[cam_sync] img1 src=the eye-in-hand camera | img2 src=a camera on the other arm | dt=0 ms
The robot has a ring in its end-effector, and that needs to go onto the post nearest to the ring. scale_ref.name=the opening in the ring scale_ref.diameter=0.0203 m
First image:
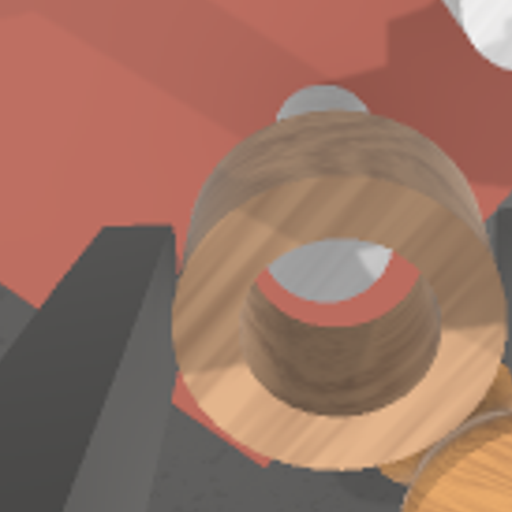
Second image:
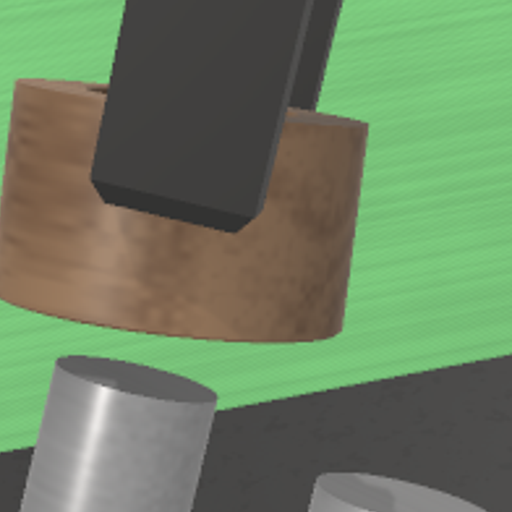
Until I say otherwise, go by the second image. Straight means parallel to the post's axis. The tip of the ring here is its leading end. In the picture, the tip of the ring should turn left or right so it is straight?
left

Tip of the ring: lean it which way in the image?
Left

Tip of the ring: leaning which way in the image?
Right

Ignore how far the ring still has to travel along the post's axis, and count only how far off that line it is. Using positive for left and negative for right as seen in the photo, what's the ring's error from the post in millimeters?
-1.2 mm

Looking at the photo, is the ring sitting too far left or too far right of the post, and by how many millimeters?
Too far right, 1.2 mm

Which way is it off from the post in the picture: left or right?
Right

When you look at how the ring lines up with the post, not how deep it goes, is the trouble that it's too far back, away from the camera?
No

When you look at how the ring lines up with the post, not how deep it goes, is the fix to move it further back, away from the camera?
Yes
